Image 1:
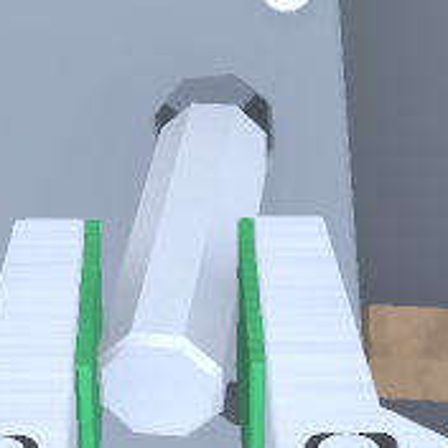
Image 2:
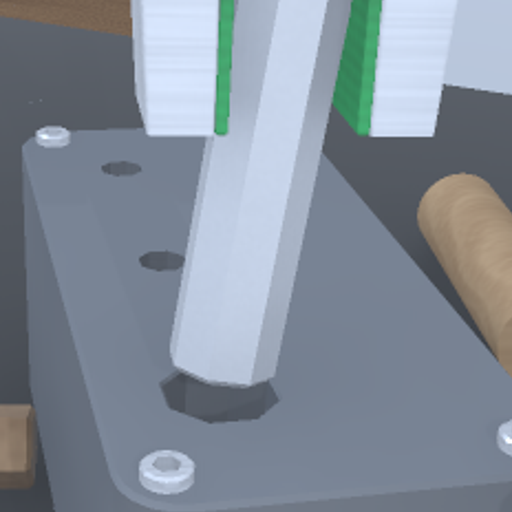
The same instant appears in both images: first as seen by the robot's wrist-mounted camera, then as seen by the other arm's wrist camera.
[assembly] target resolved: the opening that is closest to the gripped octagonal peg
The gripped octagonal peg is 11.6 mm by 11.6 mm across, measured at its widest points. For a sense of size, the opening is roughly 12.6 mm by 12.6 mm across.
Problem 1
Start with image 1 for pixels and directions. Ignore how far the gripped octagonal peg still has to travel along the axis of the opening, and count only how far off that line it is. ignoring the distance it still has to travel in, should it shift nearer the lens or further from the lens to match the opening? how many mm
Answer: nearer the lens, 0.7 mm
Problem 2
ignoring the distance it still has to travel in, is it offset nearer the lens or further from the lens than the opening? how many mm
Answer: further from the lens, 0.7 mm
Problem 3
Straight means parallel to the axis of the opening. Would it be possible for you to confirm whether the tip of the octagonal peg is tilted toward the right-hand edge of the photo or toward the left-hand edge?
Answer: It is tilted toward the right-hand edge.
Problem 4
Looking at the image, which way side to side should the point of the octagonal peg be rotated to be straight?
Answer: Left
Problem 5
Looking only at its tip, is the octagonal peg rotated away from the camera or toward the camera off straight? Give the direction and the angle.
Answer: Toward the camera, 7°
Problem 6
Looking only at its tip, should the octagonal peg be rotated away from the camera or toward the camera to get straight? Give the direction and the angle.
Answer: Away from the camera, 7°
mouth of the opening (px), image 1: x=213, y=132
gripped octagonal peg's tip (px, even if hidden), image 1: x=214, y=146
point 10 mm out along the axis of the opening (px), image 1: x=216, y=167
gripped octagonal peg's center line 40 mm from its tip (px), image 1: x=163, y=362
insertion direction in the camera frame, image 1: [0.03, -0.46, 0.89]
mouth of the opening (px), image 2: x=220, y=390
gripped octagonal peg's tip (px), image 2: x=220, y=369
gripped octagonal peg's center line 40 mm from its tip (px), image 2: x=288, y=12
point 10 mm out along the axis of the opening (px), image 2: x=224, y=313
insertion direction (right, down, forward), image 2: [-0.03, 0.87, 0.50]
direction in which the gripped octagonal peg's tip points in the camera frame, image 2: [-0.17, 0.92, 0.36]
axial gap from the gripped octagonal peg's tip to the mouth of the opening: 0.0024 m
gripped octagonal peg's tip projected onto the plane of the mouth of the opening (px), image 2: x=219, y=387
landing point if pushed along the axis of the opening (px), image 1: x=213, y=138
